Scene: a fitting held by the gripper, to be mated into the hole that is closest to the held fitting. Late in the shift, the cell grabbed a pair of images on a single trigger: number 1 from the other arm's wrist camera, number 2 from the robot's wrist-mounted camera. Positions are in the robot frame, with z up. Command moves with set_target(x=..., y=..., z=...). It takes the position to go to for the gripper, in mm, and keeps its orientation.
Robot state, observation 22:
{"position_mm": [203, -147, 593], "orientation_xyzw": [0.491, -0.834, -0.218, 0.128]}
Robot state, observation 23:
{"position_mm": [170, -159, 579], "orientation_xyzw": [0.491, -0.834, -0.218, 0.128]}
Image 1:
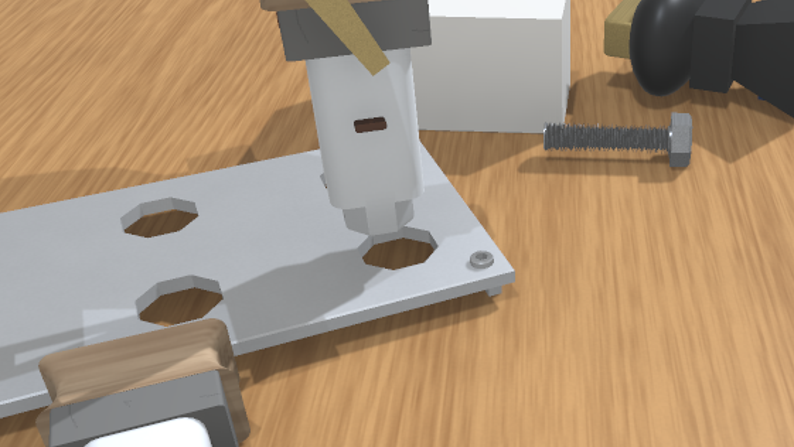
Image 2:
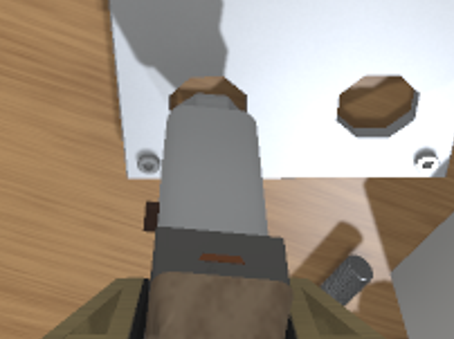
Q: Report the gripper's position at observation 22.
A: [203, -147, 593]
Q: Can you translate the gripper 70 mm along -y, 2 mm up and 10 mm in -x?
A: set_target(x=160, y=-229, z=581)
